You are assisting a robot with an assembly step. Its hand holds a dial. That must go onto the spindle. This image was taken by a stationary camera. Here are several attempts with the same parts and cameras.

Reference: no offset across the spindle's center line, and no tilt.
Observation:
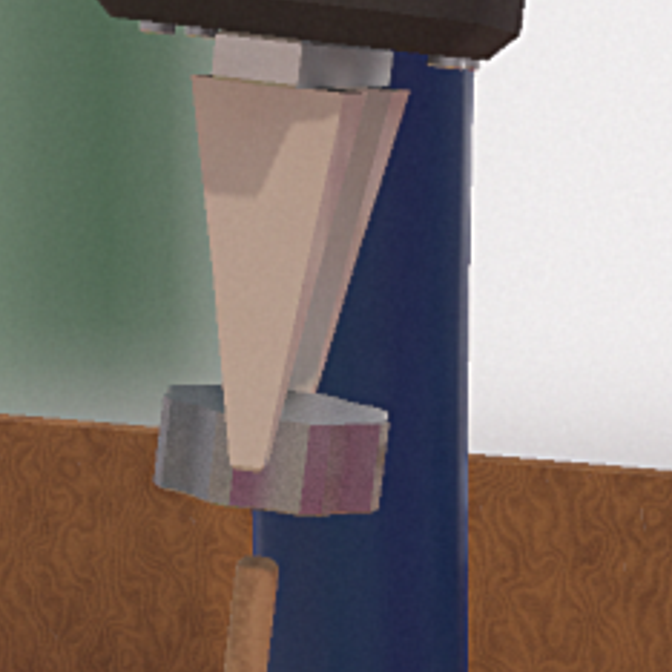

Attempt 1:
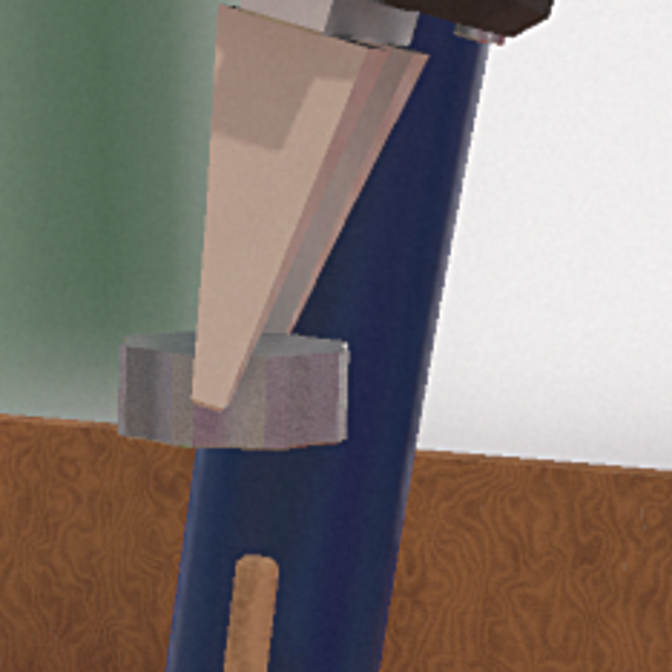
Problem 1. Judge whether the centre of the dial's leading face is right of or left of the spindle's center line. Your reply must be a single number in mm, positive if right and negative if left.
-5.9
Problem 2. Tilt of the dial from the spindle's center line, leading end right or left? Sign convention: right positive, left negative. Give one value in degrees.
5
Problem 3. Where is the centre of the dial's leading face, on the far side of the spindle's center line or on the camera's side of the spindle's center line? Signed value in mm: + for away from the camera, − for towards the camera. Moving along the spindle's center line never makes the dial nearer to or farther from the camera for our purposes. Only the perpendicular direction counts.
-1.8
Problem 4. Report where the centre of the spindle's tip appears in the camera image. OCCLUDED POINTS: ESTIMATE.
(258, 559)
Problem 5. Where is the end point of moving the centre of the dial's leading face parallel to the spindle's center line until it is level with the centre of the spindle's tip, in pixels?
(218, 556)
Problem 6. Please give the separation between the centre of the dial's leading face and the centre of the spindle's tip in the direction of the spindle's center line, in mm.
18.7 mm

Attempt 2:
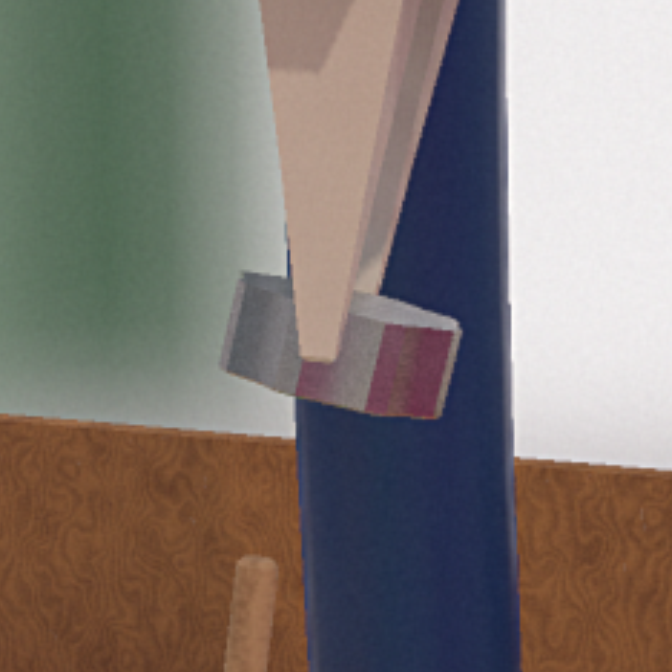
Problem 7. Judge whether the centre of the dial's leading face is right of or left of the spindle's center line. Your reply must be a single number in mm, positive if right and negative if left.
7.4
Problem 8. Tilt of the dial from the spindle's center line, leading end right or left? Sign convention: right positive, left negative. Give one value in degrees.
-6
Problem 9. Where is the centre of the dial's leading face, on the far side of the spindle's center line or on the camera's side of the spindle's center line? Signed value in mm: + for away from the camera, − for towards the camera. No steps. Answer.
-0.4
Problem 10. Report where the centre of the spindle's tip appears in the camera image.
(258, 559)
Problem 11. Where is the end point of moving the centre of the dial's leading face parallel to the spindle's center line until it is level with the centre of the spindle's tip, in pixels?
(307, 565)
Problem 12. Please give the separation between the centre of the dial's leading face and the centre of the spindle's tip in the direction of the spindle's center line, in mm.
26.7 mm

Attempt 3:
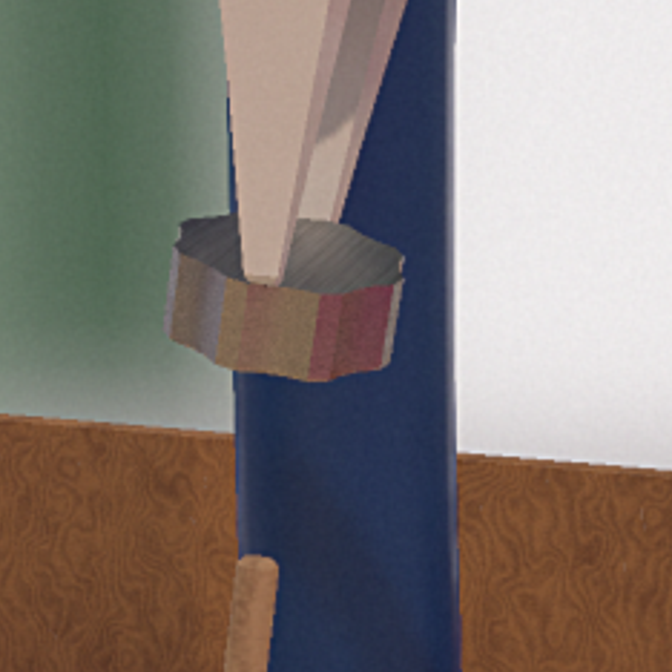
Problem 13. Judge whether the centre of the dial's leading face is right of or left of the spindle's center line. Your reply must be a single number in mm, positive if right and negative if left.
-1.1
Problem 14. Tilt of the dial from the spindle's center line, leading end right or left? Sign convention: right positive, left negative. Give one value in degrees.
-1
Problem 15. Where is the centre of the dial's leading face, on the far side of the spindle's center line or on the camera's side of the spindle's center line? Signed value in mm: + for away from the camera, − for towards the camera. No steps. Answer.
-1.1
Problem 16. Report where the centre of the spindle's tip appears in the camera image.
(258, 559)
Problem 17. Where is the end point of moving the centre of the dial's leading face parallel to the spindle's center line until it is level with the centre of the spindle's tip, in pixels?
(251, 559)
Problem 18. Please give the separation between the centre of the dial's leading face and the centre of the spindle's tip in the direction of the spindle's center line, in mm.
33.6 mm

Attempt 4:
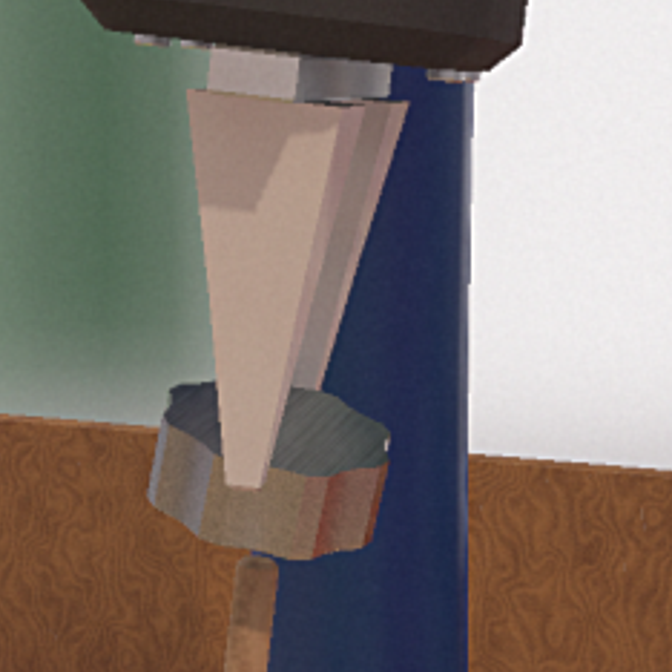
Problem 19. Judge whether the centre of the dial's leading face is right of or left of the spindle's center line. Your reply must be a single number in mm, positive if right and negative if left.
-0.5
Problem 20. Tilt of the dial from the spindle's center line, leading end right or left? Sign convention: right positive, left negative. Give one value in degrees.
-5
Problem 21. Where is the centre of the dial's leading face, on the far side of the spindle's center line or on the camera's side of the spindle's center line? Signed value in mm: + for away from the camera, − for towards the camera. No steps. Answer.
-4.4
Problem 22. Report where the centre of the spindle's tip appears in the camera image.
(258, 559)
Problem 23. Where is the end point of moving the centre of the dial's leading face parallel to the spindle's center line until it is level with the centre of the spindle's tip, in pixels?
(254, 564)
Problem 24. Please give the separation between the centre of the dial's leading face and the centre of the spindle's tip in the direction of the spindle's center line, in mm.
8.8 mm
